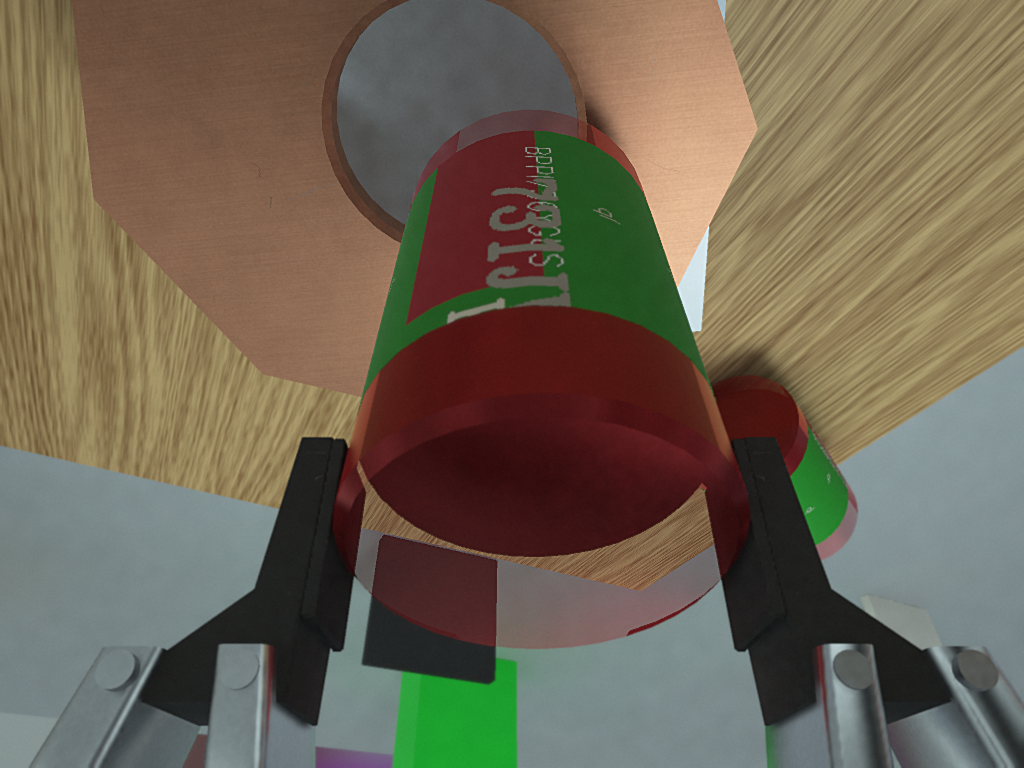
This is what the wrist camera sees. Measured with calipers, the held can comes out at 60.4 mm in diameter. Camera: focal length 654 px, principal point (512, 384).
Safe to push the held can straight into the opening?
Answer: Not yet. Swing the held can's rear end 4 degrees toward the viewer, pivoting on its leading end. Shift the held can 21.5 mm to the left and 15.9 mm toward the viewer. Then push it straight in.
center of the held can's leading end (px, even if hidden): (528, 225)
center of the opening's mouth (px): (454, 138)
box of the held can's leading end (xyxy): [419, 116, 636, 314]
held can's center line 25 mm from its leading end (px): (530, 277)
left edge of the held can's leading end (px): (419, 212)
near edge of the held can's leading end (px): (547, 116)
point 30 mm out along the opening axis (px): (442, 181)
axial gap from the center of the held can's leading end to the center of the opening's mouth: 10.9 mm
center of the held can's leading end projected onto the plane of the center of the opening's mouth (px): (528, 209)
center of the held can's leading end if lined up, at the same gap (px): (450, 152)
